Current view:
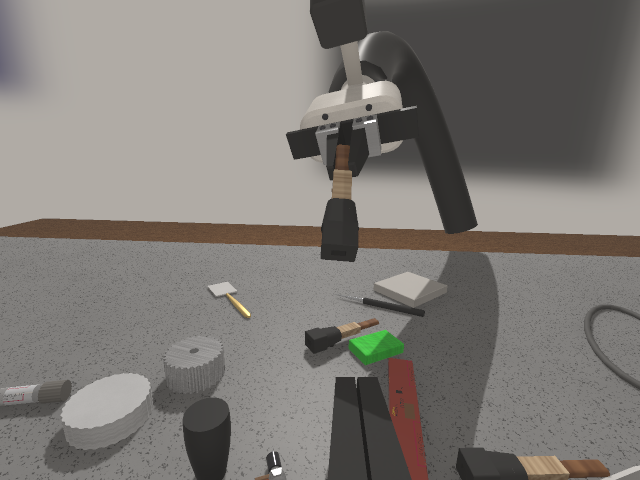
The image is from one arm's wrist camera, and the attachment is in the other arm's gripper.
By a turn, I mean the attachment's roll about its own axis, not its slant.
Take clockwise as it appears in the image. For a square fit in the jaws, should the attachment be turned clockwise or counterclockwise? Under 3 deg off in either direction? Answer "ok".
Counterclockwise

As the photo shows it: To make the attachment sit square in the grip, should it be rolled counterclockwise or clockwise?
Counterclockwise

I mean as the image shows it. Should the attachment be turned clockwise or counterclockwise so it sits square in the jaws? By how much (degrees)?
Counterclockwise, 18.5 deg
